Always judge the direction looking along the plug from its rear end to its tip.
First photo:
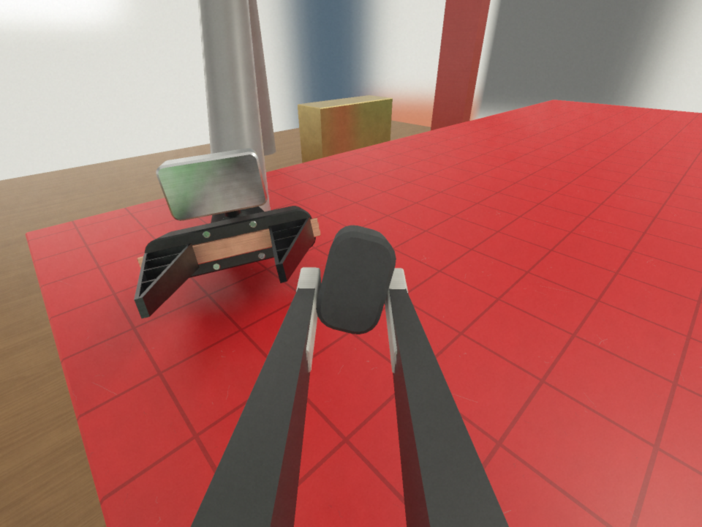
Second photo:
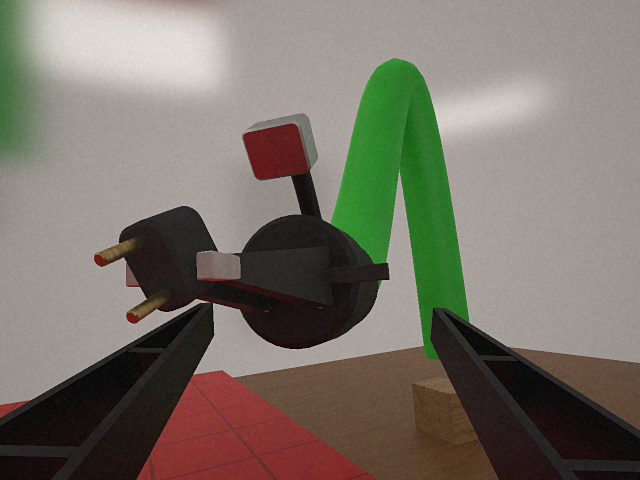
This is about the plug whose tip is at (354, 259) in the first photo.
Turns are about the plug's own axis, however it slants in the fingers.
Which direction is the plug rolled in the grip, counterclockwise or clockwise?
Clockwise

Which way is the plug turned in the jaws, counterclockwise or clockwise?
Clockwise
